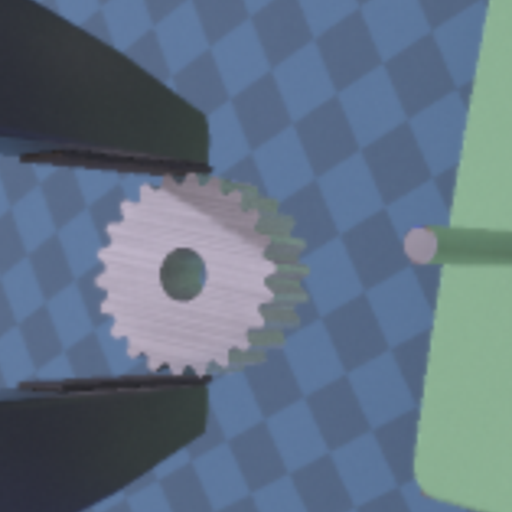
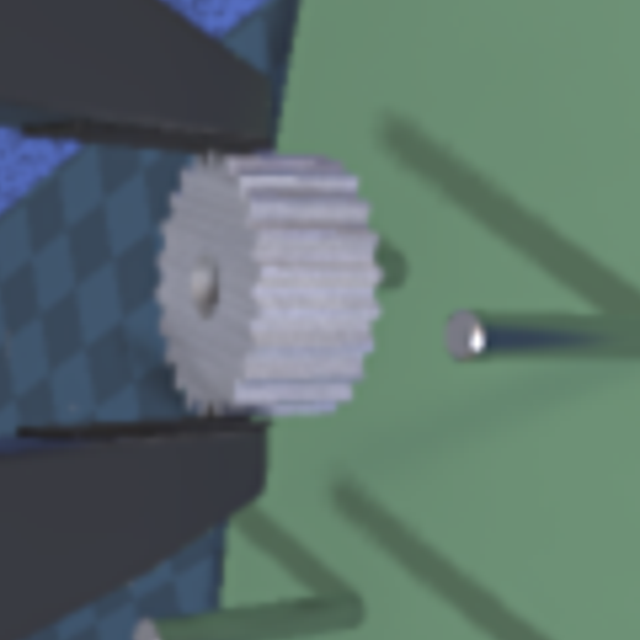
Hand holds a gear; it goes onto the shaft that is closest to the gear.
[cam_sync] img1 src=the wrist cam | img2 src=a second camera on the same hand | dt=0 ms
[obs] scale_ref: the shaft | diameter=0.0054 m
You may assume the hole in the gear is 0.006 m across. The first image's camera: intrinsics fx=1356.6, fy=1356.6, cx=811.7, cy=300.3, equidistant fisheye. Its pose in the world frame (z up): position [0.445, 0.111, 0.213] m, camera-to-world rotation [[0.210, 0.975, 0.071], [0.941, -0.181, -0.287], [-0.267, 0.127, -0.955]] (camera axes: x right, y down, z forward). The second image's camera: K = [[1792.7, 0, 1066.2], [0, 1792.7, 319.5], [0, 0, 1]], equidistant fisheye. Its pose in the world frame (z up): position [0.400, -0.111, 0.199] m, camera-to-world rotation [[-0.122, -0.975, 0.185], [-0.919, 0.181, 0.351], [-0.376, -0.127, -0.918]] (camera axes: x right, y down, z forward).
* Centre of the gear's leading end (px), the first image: [223, 277]
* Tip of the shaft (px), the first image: [418, 244]
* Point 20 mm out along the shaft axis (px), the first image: [335, 240]
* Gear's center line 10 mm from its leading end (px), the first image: [188, 274]
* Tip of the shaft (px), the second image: [459, 335]
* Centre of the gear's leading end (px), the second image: [320, 284]
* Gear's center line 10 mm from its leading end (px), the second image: [220, 284]
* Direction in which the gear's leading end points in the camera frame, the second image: [0.63, -0.01, 0.78]
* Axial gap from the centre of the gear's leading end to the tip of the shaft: 30 mm
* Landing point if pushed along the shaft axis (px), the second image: [531, 293]
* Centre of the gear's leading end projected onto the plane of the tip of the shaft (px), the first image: [356, 276]
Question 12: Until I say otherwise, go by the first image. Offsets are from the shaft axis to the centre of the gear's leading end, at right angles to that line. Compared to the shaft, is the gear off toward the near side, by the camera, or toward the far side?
Toward the far side, 10 mm.
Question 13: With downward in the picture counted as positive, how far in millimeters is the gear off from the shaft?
+5 mm
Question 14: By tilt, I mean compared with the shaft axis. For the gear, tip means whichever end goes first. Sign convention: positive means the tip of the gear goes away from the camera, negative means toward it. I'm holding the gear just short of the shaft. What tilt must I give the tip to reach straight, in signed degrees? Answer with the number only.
-15.3
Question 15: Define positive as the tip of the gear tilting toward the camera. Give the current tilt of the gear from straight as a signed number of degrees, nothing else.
-15.3
